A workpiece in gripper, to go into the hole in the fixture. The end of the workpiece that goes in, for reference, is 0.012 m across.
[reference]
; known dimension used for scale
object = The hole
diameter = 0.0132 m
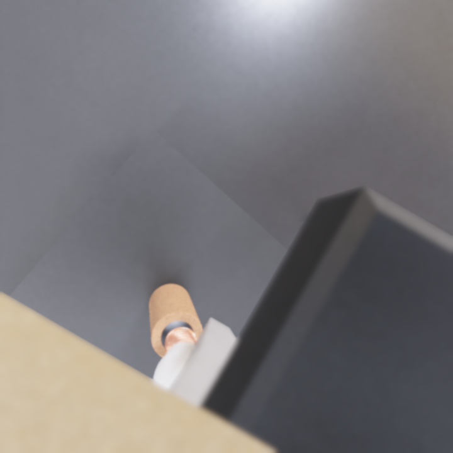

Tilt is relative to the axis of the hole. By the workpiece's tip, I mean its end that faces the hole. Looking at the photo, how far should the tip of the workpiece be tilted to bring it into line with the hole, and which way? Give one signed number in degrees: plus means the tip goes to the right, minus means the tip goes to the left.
-2°
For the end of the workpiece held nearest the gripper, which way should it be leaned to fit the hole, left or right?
right
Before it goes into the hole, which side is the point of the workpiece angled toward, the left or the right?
It's angled toward the right.
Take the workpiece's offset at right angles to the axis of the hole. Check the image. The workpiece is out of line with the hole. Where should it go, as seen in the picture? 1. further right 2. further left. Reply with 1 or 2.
2
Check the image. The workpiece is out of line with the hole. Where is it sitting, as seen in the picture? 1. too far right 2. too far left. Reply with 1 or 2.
1
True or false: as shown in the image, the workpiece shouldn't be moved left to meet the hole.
False
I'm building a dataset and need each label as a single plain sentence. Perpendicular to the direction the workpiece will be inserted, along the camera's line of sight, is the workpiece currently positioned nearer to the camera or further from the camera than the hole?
It is positioned nearer to the camera.
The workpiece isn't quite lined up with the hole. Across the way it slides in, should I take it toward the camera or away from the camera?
away
